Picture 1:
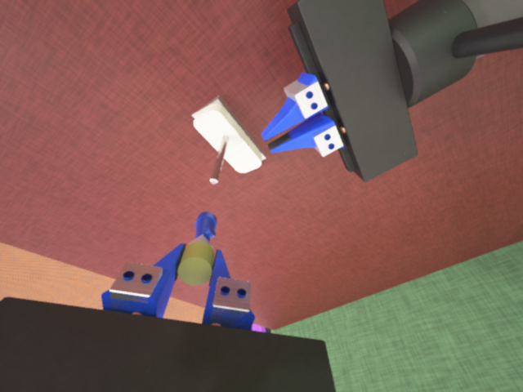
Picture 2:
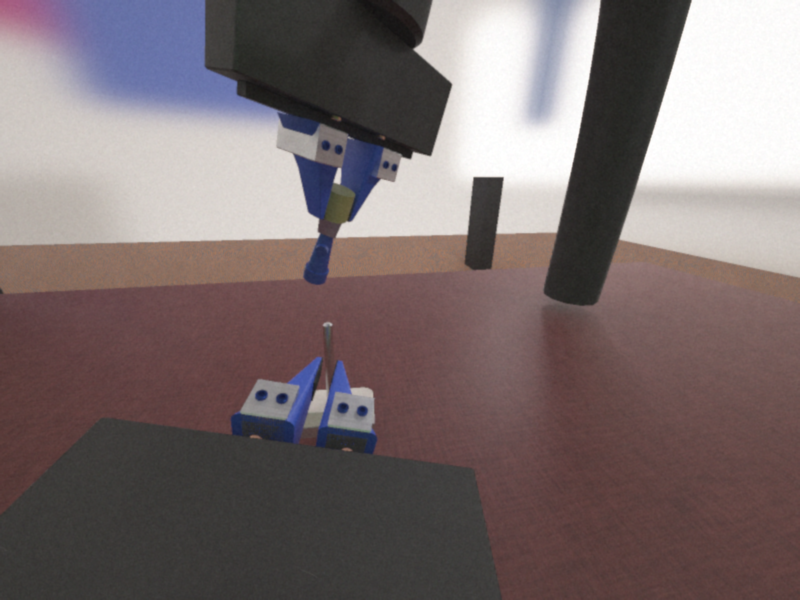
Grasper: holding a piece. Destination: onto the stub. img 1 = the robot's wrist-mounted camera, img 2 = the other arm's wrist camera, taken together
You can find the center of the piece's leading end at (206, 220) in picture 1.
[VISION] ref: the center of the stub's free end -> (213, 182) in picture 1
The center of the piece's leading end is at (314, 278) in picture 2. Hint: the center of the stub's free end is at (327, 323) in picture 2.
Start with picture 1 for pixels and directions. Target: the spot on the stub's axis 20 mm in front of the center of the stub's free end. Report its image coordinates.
(208, 200)
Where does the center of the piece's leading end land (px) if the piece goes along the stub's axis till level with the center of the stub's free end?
(215, 189)
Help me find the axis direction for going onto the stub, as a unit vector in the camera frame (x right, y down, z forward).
[0.08, -0.78, 0.62]
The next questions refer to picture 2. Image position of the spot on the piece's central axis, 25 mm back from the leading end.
(322, 249)
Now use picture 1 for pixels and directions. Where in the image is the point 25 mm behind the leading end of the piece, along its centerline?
(203, 235)
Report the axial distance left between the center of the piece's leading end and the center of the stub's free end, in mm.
33
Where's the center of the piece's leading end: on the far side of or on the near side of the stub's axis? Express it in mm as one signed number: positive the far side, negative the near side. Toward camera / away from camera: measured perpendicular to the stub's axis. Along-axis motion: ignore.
10
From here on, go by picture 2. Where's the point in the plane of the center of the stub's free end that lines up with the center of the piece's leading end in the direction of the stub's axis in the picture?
(317, 321)
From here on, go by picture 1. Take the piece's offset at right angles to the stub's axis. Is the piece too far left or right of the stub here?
right
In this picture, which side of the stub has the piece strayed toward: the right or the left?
It has strayed toward the right.
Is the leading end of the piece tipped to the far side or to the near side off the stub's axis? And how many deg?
34° to the far side
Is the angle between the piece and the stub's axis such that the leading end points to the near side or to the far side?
far side
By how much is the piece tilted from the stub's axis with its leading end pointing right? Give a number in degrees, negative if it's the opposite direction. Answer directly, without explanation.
0
